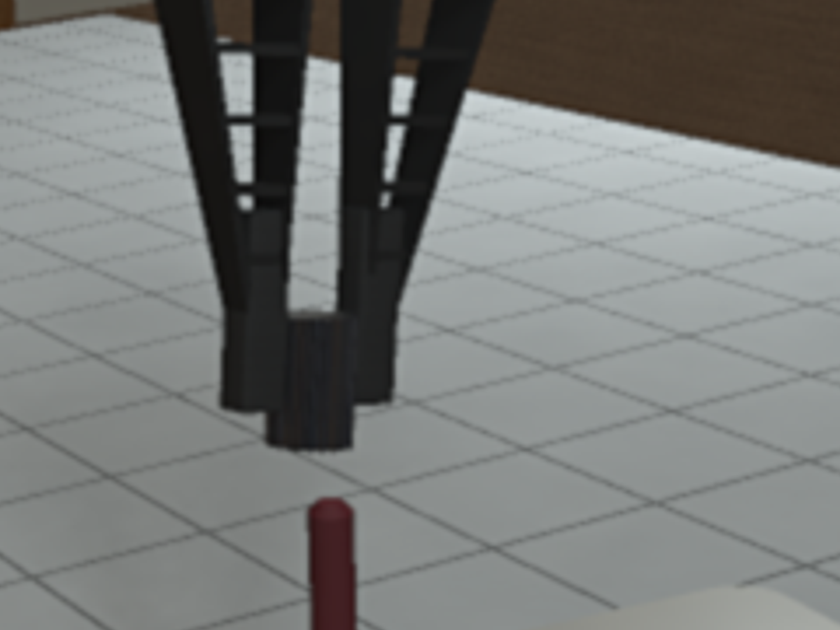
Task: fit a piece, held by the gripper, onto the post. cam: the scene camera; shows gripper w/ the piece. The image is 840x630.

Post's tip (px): (330, 500)
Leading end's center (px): (308, 445)
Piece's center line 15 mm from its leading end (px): (312, 355)
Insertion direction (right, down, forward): [0.09, 0.95, 0.31]
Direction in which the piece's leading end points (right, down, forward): [-0.02, 0.99, 0.15]
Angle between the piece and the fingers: 0 degrees
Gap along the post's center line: 10.9 mm
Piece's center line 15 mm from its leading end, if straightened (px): (305, 359)
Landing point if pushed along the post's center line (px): (310, 506)
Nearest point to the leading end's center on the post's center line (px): (328, 439)
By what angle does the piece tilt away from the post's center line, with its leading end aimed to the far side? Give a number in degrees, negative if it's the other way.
-11
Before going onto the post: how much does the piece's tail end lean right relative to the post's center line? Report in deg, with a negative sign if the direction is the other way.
4
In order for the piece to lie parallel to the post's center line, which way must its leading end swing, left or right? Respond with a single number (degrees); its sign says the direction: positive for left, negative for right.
-4
